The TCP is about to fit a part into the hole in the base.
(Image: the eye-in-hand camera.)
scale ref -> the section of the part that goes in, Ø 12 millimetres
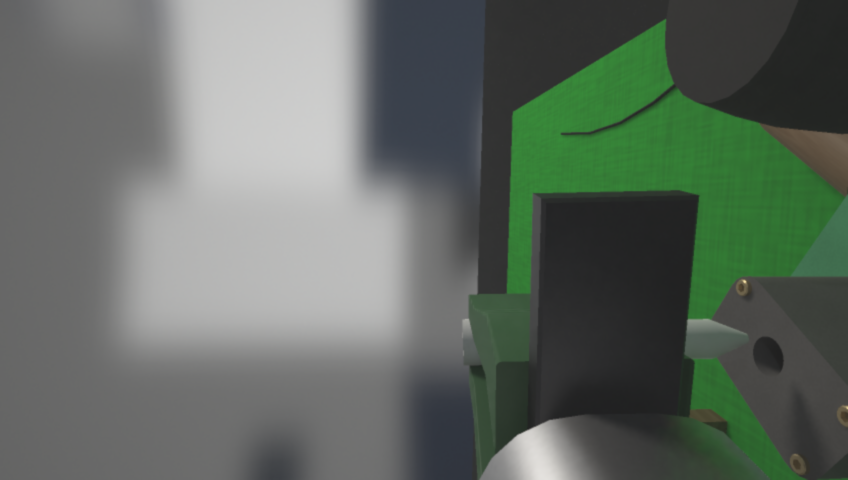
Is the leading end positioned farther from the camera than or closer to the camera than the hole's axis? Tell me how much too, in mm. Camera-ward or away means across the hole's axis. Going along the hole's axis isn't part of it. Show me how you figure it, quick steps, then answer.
Leading end at (746, 338), hole at (767, 356)
Gap along the axis ≈ 11.6 mm
Pushed straight in, it lands at (780, 338)
Its miss has a component of 16.0 px closer to the camera
Scale that way ≈ 2.44 px/mm
Offset = 16.0 / 2.44 = 6.6 mm
So: Closer, 6.6 mm
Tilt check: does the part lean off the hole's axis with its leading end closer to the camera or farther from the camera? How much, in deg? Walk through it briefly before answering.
If it were straight, the part would be seen about 52° from end-on
It's seen about 62° from end-on
Its back end leans 62 - 52 = 10° farther from the camera, so its leading end points closer to the camera
So: Closer, 10°
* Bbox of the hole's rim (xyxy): [753, 336, 783, 376]
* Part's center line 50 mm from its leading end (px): (580, 340)
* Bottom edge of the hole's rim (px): (770, 376)
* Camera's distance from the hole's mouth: 20.1 cm
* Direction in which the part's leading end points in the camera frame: [1.00, -0.03, -0.07]
